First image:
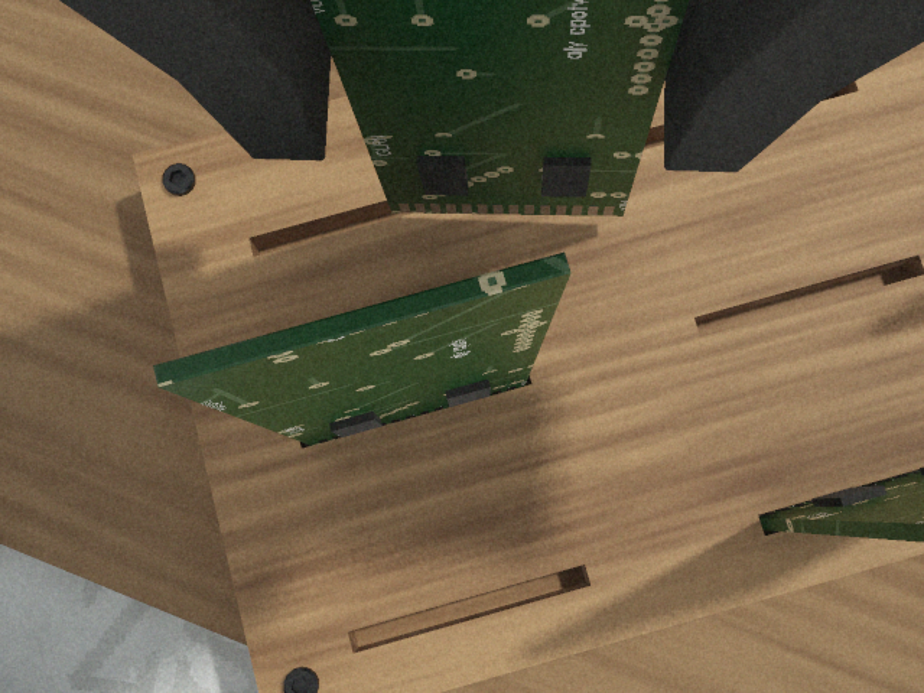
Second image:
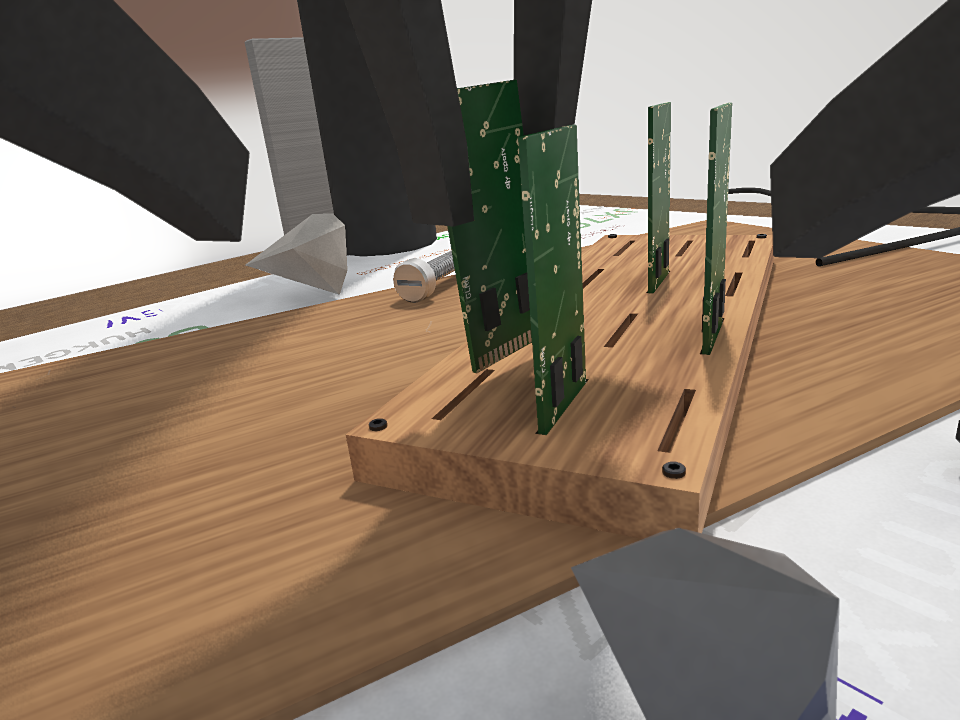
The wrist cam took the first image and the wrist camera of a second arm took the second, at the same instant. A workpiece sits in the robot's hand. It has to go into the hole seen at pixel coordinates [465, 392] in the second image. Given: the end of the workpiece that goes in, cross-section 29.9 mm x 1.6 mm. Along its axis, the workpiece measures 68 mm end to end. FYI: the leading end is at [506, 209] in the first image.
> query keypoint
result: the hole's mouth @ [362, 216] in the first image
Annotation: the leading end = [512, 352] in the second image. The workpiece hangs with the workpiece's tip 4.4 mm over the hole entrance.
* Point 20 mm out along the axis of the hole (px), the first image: [343, 167]
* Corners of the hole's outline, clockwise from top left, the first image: [248, 237], [471, 176], [476, 195], [253, 256]
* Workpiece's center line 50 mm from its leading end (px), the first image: [498, 8]
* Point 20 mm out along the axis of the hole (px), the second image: [457, 318]
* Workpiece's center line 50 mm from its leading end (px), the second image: [484, 164]
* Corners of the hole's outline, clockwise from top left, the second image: [430, 418], [486, 369], [495, 369], [440, 420]
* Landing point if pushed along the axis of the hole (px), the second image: [513, 367]
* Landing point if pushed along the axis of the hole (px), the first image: [505, 218]
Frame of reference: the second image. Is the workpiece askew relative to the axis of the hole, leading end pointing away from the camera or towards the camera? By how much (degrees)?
Away, 0.3 degrees
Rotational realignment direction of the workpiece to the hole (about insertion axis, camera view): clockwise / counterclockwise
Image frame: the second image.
counterclockwise
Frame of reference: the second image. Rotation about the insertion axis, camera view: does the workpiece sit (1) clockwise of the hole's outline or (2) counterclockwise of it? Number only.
1
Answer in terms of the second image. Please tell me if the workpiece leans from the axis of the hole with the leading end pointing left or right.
Right
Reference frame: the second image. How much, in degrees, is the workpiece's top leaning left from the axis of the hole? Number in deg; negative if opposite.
+3.4
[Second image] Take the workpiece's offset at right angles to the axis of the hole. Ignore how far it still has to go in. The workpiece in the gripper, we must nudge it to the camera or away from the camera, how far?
To the camera, 13.8 mm.
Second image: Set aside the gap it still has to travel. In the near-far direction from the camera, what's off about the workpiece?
It's too far from the camera.
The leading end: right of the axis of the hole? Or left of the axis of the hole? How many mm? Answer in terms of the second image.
Right, 13.3 mm
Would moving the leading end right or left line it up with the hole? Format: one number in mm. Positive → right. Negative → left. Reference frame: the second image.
-13.3
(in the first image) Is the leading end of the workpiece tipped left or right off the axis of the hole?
Right
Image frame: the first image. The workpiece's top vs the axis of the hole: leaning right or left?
Left
